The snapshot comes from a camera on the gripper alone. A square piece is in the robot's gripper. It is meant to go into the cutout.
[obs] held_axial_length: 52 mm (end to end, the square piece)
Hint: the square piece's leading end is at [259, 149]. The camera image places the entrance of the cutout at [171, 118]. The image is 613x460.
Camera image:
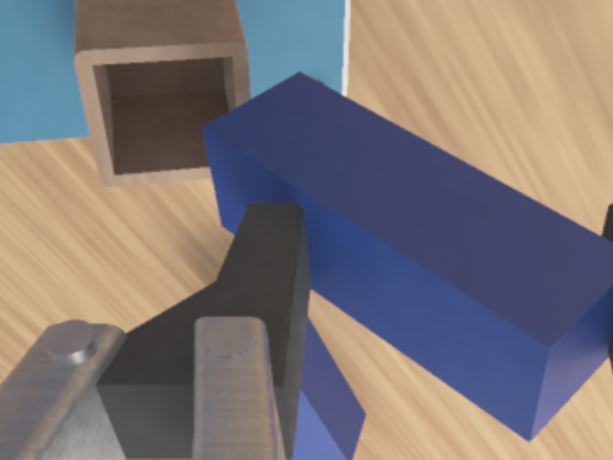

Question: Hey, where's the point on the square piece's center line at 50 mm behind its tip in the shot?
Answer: [570, 343]
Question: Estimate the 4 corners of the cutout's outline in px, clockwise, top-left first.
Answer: [92, 65], [232, 56], [239, 164], [114, 175]
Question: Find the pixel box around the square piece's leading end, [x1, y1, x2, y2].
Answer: [201, 71, 308, 226]
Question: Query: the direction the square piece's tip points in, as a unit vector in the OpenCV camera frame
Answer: [-0.75, -0.49, 0.45]
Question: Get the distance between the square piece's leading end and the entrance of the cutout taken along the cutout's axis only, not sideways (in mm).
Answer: 10.5 mm
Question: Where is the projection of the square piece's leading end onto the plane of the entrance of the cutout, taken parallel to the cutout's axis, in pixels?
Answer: [249, 106]
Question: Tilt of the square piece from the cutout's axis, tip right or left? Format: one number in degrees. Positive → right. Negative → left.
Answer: -34
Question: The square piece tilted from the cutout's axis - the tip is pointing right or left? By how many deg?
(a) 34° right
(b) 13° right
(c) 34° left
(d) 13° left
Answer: c
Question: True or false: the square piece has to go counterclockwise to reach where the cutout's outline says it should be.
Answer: False.
